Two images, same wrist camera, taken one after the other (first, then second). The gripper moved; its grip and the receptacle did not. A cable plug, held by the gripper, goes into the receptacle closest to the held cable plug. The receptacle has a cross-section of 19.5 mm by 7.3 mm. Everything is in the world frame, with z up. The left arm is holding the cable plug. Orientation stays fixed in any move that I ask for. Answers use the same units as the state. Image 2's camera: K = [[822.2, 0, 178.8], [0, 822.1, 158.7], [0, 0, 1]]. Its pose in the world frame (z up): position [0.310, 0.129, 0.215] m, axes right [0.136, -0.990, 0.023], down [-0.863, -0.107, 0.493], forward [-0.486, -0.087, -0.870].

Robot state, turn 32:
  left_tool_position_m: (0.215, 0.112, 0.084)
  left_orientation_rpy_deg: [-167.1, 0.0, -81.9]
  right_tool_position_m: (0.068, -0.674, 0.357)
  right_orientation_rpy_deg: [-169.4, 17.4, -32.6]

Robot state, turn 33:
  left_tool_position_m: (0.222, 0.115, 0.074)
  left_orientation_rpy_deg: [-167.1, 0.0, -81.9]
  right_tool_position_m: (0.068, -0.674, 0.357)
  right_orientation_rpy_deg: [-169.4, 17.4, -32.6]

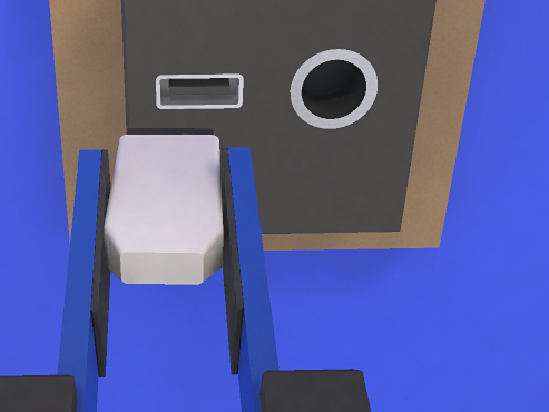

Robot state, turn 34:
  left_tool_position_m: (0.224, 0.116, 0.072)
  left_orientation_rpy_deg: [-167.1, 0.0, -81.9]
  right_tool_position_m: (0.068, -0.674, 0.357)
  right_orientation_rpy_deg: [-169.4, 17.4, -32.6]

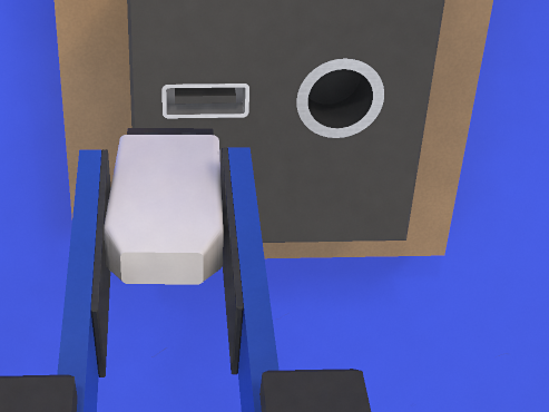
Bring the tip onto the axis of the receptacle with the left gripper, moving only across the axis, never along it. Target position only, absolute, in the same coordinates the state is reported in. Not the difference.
(0.225, 0.107, 0.072)
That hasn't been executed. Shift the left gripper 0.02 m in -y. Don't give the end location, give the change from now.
(0.000, -0.020, 0.000)
